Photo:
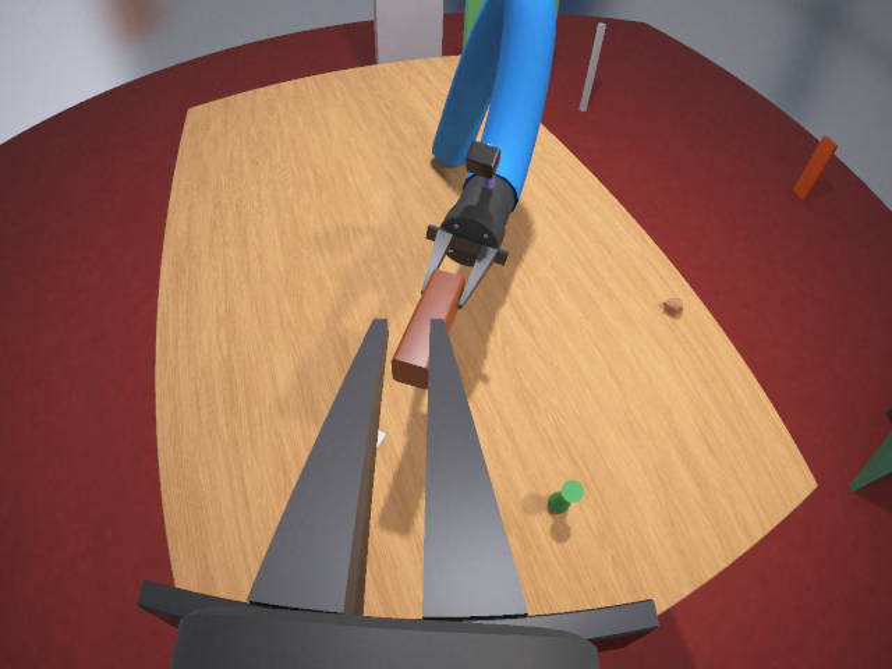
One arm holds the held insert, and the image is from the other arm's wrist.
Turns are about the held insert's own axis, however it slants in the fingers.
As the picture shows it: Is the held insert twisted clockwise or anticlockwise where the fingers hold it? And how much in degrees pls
6° anticlockwise
